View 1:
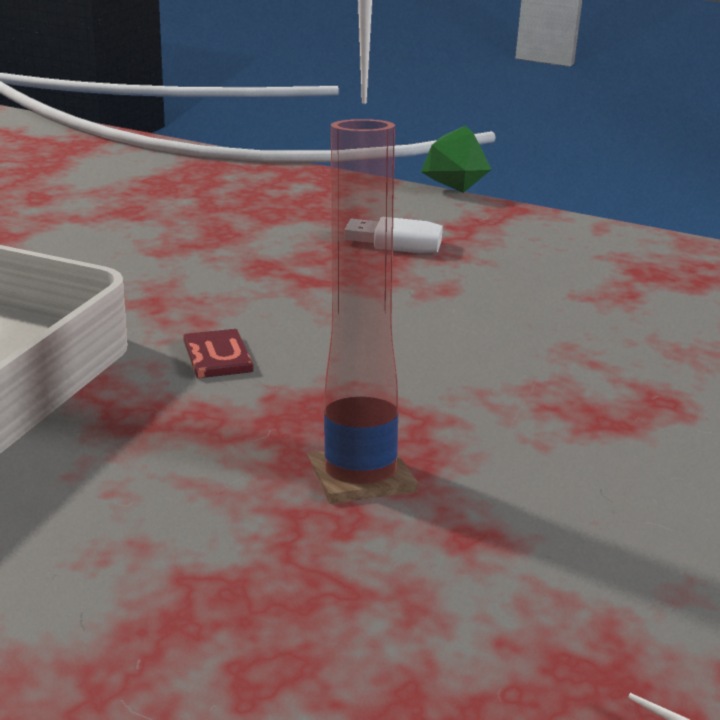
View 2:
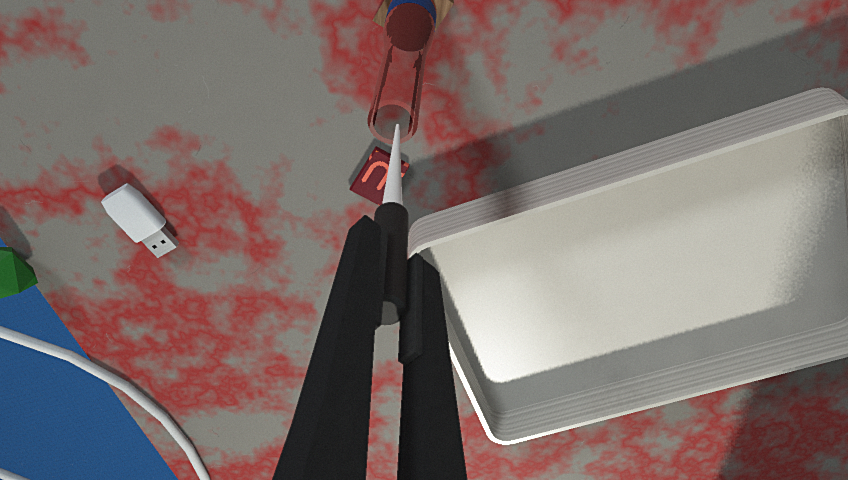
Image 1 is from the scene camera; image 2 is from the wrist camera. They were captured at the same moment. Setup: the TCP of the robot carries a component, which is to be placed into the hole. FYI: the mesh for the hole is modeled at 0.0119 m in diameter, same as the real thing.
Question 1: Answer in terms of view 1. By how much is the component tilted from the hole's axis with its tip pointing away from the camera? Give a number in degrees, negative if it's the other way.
4

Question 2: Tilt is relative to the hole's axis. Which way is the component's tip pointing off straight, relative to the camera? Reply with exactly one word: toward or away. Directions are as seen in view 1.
away

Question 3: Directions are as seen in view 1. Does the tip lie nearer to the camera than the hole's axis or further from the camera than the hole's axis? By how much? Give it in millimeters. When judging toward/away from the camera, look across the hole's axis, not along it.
3 mm nearer

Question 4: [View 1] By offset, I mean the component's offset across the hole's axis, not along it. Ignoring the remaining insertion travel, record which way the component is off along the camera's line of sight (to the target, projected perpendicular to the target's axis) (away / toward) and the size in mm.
Toward, 3 mm

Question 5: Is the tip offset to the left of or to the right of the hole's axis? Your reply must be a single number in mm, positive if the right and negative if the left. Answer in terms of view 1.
0

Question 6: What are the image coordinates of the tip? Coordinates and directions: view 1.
(364, 102)

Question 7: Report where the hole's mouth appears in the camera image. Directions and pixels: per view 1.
(362, 124)

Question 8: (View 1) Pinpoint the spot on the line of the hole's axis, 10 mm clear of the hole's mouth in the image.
(363, 81)

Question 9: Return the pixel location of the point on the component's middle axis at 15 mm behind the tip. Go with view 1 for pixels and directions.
(364, 36)

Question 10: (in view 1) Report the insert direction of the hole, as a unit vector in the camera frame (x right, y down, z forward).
[-0.01, 0.93, 0.37]

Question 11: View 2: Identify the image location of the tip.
(397, 125)

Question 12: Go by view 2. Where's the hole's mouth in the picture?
(392, 122)

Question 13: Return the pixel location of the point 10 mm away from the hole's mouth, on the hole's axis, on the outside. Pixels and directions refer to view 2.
(389, 139)

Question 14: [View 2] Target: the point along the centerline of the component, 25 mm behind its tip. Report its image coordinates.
(394, 168)

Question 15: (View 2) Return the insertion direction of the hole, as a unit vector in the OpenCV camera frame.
[0.06, -0.61, 0.79]

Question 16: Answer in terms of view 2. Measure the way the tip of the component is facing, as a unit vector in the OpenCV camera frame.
[0.00, -0.57, 0.82]

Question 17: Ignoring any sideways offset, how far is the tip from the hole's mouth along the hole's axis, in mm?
6 mm

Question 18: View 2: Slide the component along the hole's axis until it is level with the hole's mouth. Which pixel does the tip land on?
(399, 116)

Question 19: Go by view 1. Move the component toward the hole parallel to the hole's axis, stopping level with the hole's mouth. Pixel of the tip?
(364, 127)

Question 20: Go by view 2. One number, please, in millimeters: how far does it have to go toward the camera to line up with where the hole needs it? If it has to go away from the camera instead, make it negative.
-2 mm

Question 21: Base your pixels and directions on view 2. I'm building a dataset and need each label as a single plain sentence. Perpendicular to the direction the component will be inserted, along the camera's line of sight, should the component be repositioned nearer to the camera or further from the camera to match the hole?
It should be repositioned further from the camera.

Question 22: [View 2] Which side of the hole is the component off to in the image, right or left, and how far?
Right, 2 mm
